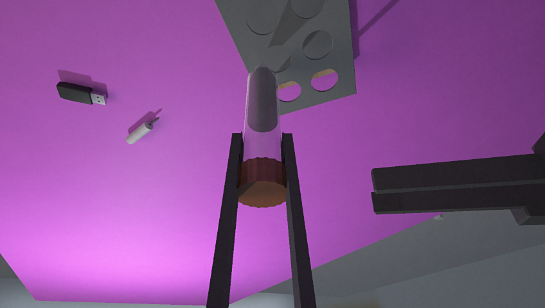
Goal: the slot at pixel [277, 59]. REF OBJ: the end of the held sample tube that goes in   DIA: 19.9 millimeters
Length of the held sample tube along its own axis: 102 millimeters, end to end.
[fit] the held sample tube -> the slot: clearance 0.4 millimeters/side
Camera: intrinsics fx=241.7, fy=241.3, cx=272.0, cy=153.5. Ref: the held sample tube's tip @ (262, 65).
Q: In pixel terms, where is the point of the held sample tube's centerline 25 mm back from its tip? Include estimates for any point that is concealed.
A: (262, 87)

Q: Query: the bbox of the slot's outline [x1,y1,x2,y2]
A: [262, 45, 291, 72]

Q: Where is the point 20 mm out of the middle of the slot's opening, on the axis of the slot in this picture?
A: (278, 75)

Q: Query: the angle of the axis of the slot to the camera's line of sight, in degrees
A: 29

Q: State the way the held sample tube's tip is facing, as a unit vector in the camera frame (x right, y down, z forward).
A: [-0.02, -0.79, 0.61]

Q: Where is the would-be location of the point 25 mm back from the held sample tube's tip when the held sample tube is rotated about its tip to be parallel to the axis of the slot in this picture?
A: (263, 86)

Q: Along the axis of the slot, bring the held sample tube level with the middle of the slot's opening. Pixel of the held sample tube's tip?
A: (262, 62)

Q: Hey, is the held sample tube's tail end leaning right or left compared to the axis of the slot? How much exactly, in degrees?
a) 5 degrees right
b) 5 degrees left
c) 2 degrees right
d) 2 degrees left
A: d

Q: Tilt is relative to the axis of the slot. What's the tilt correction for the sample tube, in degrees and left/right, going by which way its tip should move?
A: 2° left

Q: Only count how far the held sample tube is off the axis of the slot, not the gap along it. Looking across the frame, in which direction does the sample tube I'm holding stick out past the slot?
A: To the left.

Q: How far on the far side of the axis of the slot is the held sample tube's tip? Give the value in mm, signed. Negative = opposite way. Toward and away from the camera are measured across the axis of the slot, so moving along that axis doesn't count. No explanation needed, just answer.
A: 1.0

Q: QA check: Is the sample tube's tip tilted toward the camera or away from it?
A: The tip is tilted 2° toward the camera.

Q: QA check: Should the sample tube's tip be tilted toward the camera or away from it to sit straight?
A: The tip should be tilted 2° away from the camera.
